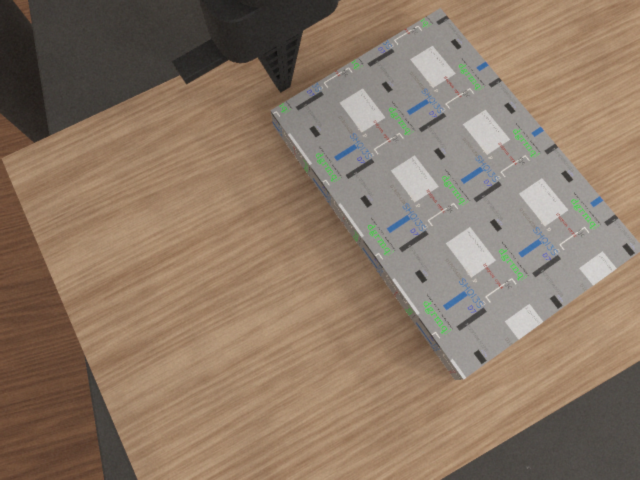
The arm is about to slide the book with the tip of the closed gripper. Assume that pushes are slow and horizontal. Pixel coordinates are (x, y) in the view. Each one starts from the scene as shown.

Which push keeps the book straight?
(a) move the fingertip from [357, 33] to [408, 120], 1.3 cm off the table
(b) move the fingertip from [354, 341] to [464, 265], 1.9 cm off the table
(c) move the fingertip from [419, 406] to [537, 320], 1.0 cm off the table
(a)
